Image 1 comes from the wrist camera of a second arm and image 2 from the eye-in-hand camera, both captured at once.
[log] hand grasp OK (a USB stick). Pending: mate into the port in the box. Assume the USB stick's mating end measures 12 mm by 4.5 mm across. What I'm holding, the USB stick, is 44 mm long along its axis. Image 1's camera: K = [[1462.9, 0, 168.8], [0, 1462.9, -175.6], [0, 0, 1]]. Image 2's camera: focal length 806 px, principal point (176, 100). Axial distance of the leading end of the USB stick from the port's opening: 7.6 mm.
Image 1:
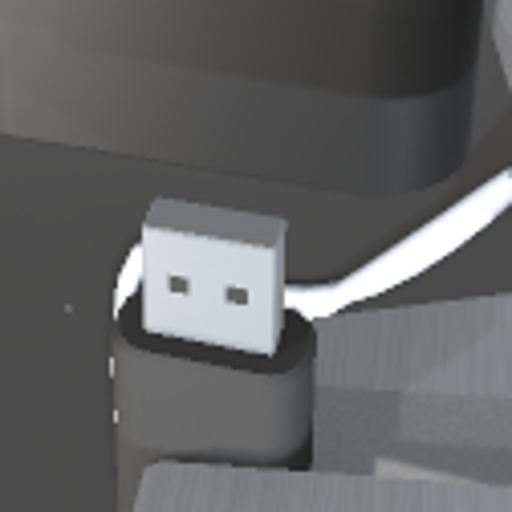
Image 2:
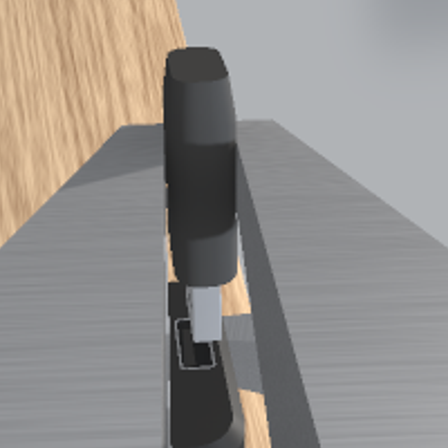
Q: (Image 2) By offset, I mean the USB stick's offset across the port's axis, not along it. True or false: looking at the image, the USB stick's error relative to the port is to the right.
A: True
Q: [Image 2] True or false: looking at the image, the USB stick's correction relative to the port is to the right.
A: False
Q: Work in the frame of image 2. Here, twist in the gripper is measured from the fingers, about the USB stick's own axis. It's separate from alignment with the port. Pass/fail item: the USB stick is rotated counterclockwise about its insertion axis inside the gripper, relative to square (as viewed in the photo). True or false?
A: True
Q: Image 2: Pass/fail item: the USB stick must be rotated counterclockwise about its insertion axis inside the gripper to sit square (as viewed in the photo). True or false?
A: False
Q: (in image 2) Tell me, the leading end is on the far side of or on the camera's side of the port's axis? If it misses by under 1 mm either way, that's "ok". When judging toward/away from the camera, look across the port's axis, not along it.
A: Camera's side
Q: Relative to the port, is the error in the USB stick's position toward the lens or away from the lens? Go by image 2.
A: Toward the lens
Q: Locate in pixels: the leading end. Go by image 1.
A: (213, 222)
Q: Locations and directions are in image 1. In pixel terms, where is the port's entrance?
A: (175, 135)
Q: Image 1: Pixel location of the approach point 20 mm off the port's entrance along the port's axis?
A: (177, 312)
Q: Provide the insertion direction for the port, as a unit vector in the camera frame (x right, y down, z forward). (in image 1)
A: [-0.01, -0.91, -0.41]
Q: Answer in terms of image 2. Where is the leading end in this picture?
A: (203, 318)
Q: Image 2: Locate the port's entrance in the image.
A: (194, 342)
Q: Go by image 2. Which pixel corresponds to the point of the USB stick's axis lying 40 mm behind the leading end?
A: (197, 89)
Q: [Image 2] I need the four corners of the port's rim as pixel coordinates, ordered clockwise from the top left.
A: (176, 320), (204, 318), (213, 365), (182, 368)
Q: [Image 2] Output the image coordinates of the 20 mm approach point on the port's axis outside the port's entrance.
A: (190, 241)
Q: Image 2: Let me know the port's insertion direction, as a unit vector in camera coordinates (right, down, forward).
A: [0.04, 0.93, 0.37]
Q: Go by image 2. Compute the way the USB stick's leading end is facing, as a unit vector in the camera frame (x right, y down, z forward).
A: [0.04, 0.93, 0.37]
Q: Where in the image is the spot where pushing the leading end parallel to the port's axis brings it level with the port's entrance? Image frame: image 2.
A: (204, 356)
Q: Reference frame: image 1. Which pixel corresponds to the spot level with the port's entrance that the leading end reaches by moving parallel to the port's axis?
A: (213, 151)
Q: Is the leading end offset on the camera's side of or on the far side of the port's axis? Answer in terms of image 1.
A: Camera's side
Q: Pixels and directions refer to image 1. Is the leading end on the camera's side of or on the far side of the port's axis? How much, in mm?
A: Camera's side, 2.3 mm
